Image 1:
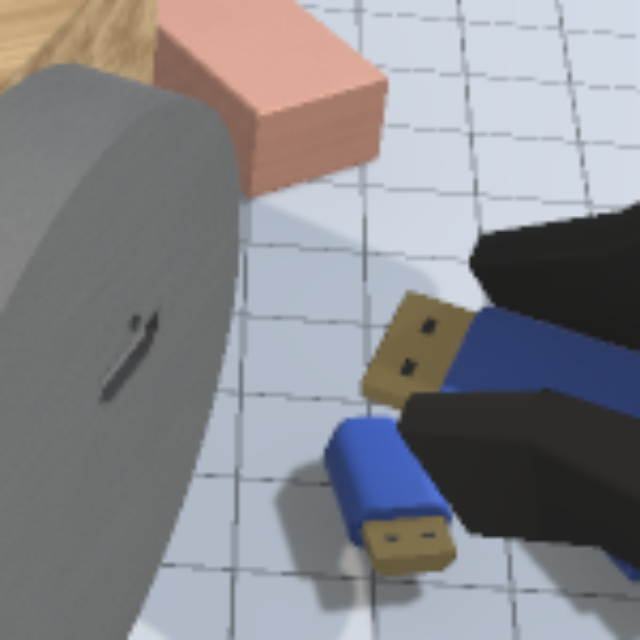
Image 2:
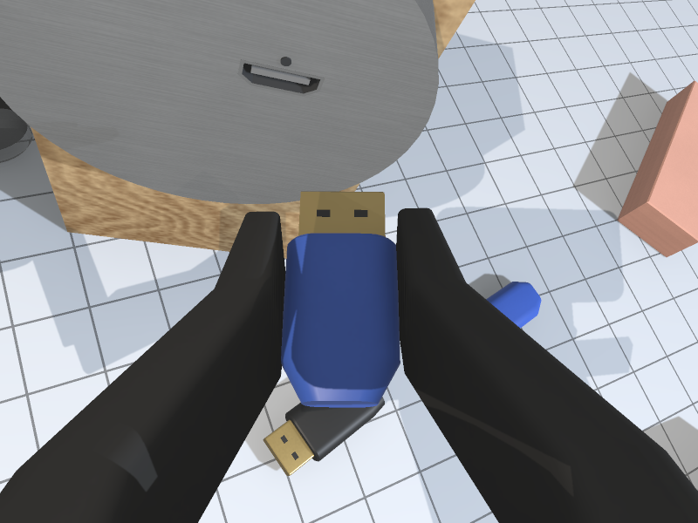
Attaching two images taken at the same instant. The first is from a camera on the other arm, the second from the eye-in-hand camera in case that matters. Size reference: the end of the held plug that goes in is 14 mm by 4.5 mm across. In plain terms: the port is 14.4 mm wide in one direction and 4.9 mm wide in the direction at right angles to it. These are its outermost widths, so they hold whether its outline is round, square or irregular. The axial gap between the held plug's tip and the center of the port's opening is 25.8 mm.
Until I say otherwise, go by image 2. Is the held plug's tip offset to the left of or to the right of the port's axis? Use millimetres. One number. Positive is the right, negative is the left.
+11.9

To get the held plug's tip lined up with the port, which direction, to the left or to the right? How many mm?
Left, 11.9 mm

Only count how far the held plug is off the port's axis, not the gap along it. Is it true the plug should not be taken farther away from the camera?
No

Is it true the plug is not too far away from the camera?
Yes
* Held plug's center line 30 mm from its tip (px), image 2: [340, 372]

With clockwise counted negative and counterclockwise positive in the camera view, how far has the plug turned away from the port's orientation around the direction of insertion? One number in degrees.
+17°
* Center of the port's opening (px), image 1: [130, 359]
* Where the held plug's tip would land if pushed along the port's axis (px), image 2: [343, 79]
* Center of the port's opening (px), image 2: [280, 80]
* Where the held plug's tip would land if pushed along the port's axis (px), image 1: [174, 279]
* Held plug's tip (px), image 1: [383, 347]
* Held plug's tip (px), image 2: [342, 197]
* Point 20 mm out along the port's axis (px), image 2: [274, 169]
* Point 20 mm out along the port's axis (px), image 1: [294, 414]
